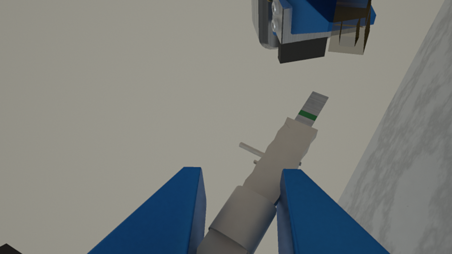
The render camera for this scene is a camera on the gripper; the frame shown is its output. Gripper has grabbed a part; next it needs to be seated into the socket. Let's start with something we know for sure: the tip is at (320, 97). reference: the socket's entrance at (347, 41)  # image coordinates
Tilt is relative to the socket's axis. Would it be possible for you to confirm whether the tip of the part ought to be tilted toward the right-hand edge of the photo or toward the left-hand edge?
It ought to be tilted toward the left-hand edge.
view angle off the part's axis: 47°

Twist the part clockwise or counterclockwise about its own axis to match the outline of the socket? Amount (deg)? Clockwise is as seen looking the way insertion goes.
counterclockwise, 3°
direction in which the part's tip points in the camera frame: [0.54, -0.69, 0.49]
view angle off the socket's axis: 34°
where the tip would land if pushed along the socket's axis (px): (326, 58)

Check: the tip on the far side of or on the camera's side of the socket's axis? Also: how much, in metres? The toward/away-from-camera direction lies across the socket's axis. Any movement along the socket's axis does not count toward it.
far side, 0.006 m

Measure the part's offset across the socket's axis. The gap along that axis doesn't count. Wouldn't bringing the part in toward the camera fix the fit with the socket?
Yes
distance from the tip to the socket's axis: 0.008 m
